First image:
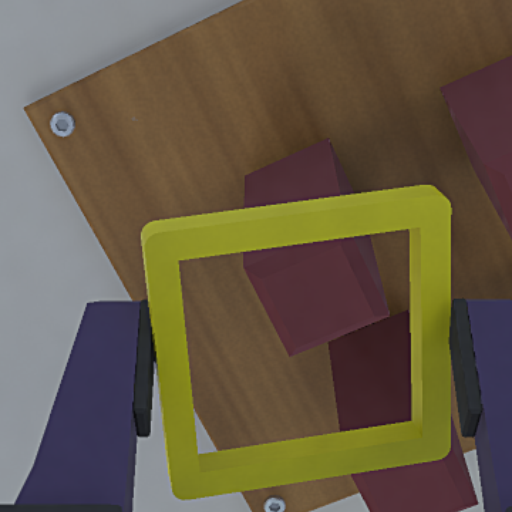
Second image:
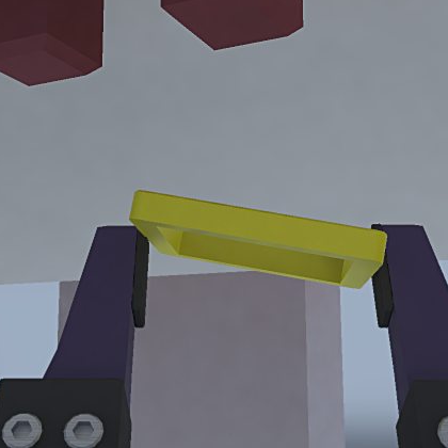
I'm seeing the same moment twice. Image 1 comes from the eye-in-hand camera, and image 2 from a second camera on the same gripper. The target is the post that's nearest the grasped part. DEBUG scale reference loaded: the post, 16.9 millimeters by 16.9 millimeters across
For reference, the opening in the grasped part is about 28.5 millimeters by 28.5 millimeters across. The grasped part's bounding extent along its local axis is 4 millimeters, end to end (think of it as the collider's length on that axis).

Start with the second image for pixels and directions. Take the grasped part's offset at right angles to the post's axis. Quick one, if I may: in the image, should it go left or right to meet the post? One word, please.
left
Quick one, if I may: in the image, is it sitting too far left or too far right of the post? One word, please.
right
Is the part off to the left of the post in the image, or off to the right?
It's off to the right.
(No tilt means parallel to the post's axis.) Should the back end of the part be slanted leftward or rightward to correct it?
It should be slanted rightward.
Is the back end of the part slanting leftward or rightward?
It slants leftward.
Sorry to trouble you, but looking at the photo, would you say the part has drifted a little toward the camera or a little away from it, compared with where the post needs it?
away
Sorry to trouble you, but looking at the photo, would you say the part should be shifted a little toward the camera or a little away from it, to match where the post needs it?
toward
